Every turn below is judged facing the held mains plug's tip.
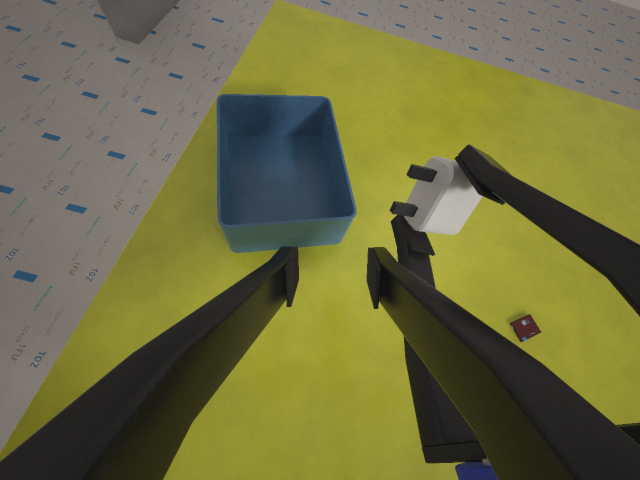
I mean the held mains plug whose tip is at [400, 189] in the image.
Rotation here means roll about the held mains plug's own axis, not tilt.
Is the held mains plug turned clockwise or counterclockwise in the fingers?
Counterclockwise
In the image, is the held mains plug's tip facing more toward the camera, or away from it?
Toward
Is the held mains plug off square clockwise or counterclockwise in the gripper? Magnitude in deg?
Counterclockwise, 17°
